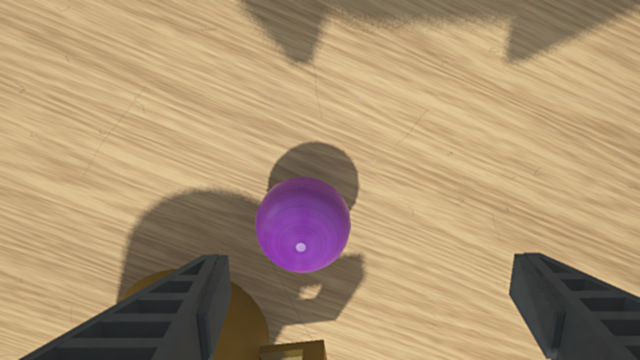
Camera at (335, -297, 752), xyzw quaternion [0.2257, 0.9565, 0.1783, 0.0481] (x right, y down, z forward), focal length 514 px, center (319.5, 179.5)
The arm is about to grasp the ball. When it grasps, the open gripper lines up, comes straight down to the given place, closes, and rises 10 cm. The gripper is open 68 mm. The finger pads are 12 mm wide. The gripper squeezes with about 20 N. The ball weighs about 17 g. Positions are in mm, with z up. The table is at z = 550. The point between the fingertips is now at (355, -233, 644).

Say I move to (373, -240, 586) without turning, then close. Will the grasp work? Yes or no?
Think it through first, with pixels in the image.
Open fingertips: (205, 190) and (399, 188)
Their height above the table: 36 mm
Way in: clear.
Between the pads: nothing. They close 7 mm short of it.
Answer: No

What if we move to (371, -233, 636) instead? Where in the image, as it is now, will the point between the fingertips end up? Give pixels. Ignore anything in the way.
(311, 283)

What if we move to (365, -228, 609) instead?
(338, 237)
